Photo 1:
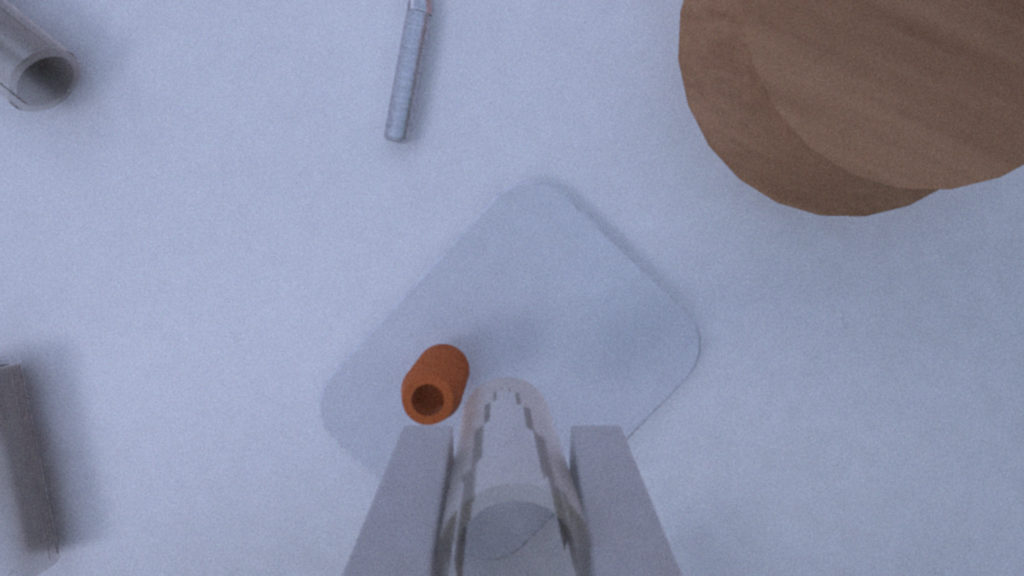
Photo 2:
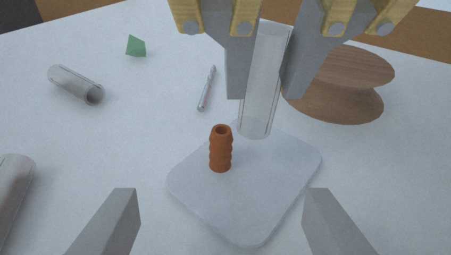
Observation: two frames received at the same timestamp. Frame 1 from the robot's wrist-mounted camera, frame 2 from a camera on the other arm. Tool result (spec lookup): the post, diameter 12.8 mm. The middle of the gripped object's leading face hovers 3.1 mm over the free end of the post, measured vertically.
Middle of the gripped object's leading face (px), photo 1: [506, 420]
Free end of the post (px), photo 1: [427, 400]
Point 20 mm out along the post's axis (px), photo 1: [410, 434]
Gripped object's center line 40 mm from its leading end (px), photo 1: [513, 520]
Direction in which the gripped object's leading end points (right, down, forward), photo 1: [-0.03, -0.09, 1.00]
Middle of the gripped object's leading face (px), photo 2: [253, 128]
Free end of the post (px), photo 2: [221, 130]
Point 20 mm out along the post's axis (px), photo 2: [222, 97]
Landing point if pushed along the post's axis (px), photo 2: [252, 133]
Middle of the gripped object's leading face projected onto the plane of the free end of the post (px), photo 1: [506, 415]

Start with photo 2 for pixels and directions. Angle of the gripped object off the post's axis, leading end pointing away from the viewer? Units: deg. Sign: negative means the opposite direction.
0

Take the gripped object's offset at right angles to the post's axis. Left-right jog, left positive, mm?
15.7 mm

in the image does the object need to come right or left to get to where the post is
left

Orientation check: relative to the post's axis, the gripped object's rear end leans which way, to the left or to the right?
Right

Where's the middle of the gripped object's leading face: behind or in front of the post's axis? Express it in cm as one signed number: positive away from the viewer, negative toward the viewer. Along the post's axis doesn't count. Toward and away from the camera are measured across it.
-0.03

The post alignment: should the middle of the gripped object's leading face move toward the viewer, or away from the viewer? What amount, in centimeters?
Away, 0.03 cm

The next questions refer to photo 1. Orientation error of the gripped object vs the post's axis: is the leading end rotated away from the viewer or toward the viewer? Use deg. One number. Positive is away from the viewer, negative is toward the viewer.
0

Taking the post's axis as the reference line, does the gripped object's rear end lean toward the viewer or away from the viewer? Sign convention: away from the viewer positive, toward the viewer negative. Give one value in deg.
0

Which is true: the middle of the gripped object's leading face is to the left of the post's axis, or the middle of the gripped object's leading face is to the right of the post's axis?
Right

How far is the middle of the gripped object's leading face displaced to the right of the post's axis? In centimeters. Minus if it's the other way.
1.56
